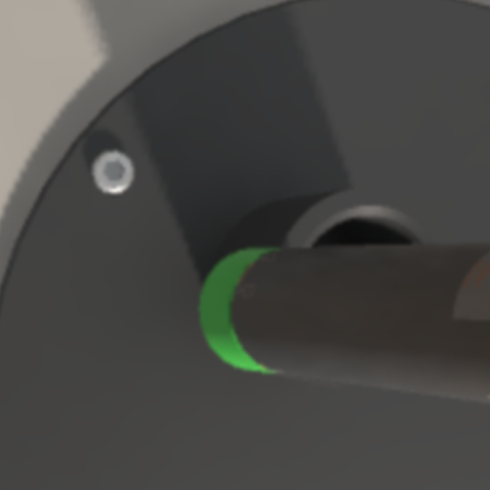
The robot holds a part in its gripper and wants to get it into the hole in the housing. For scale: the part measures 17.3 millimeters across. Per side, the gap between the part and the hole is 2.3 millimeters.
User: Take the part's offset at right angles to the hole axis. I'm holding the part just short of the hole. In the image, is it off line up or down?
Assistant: down
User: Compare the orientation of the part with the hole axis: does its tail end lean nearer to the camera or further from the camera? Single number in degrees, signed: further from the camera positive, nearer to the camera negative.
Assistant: 7
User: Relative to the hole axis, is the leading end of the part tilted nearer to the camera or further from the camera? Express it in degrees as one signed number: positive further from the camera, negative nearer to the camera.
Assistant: -7
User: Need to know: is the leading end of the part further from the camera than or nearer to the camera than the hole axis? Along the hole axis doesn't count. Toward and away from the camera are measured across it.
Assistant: nearer
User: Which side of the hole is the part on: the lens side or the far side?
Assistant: the lens side
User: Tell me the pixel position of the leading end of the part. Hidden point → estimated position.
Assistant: (253, 309)
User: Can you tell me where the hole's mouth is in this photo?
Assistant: (371, 289)
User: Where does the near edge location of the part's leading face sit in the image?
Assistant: (203, 306)
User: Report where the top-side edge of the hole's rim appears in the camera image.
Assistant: (374, 215)
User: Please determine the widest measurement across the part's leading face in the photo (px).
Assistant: 106
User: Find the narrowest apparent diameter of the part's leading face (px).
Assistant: 97
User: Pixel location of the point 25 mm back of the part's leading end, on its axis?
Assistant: (327, 313)
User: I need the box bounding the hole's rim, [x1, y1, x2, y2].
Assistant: [300, 214, 441, 363]
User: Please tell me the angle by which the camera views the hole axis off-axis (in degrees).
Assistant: 20
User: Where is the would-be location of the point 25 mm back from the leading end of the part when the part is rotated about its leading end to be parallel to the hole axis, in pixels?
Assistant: (305, 312)
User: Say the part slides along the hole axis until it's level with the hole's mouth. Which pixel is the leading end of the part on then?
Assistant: (251, 308)
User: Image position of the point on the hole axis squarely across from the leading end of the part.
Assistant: (374, 289)
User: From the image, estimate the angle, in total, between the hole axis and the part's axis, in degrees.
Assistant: 7
